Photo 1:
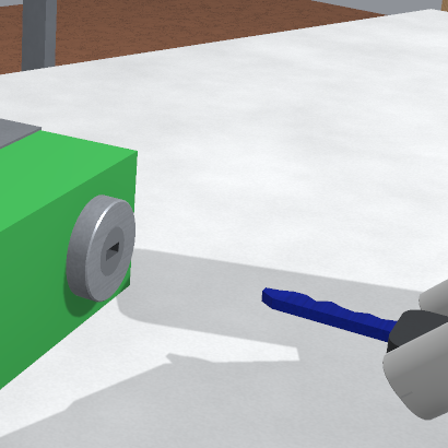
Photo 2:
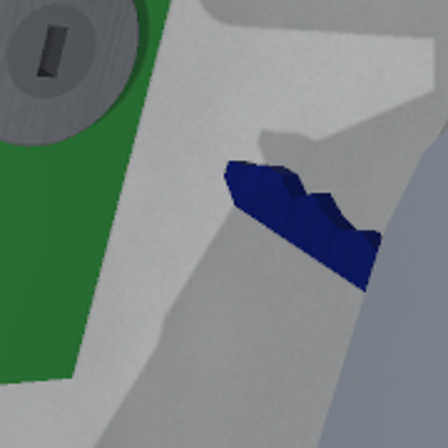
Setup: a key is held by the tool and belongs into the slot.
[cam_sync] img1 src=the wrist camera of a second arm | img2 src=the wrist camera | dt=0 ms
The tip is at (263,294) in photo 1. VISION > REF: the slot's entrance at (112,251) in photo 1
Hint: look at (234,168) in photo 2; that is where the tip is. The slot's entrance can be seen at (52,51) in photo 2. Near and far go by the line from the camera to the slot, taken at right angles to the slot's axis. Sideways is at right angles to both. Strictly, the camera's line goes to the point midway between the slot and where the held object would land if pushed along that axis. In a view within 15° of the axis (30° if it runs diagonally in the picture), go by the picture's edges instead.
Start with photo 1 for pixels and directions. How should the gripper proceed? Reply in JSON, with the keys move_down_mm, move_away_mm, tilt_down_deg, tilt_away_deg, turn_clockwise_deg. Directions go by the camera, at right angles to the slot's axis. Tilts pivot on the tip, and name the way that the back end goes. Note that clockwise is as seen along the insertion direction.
{"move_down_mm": 0.0, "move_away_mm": 0.0, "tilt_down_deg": 0, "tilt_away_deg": 0, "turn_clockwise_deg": 0}
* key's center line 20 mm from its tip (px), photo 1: (358,320)
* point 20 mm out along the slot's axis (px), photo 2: (145,111)
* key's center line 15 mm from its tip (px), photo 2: (322,224)
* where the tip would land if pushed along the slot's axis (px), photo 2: (52,51)
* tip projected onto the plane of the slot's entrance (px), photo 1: (112,251)
